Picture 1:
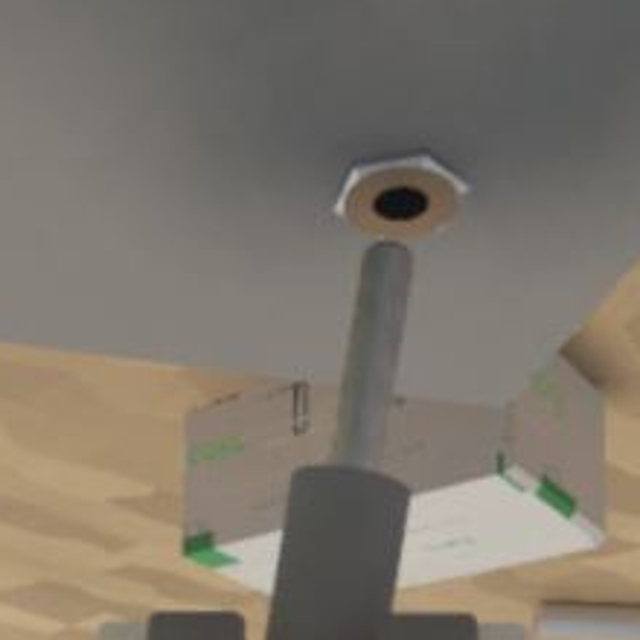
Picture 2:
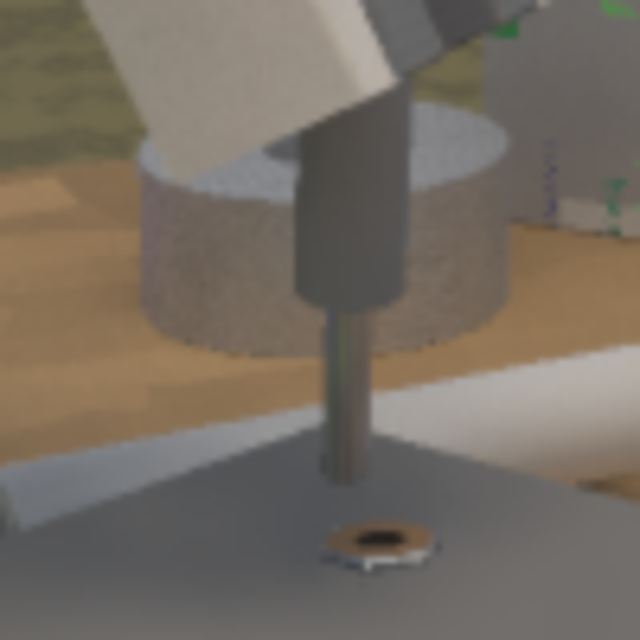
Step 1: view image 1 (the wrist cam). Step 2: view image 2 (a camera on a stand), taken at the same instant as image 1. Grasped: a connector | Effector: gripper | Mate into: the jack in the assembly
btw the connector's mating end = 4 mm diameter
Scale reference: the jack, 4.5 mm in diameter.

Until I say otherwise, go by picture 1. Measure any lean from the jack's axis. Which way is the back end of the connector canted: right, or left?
It's canted left.
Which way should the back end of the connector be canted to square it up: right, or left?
It should be canted right.
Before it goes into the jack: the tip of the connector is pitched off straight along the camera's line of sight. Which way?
Toward the lens
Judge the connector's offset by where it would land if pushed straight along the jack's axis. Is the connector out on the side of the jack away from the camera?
No
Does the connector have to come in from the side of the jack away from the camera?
No
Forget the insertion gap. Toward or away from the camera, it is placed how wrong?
Too much toward the camera
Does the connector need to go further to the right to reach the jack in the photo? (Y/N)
Y
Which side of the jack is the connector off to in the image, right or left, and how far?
Left, 1 mm
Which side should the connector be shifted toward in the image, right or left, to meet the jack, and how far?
Right, 1 mm
